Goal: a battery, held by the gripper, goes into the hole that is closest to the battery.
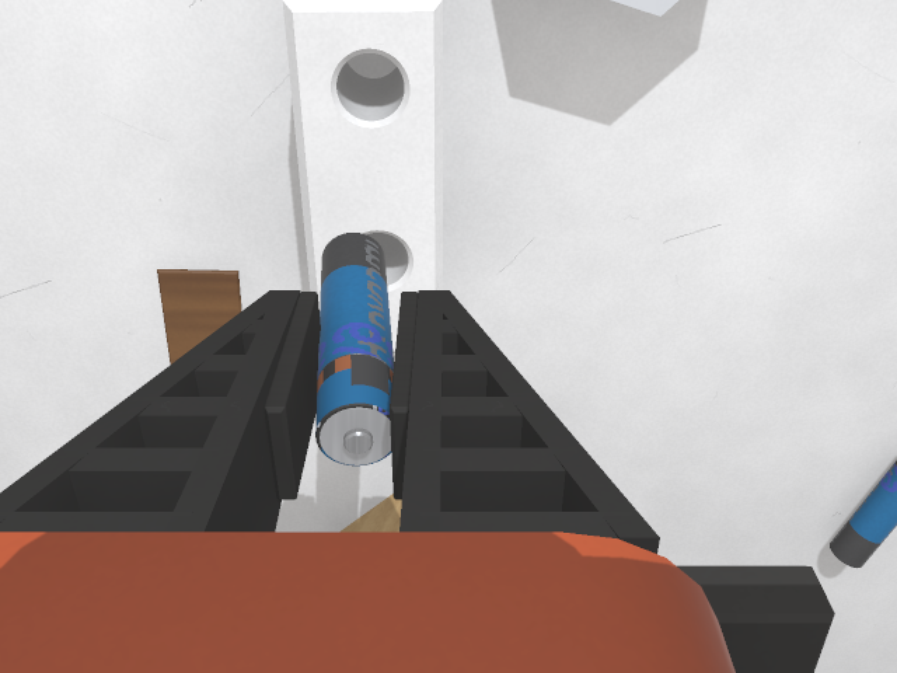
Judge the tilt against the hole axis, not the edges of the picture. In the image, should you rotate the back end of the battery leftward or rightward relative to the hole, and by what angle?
Leftward, 2.7°

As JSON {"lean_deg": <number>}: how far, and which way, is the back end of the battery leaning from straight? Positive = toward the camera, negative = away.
{"lean_deg": -3.3}

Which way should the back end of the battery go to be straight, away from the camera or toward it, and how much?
Toward the camera, 3.3 degrees.

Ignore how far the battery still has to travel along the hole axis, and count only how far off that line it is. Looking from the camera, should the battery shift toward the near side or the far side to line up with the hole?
Far side

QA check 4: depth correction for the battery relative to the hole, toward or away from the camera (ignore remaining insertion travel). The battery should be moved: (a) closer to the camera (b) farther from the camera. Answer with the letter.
b

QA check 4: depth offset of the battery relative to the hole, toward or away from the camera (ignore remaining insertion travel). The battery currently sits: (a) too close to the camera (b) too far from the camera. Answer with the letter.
a

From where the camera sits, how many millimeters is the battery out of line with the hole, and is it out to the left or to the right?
4.4 mm, to the left

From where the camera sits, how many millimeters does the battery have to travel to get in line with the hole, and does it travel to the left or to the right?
4.4 mm, to the right

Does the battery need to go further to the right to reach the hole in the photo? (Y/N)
Y
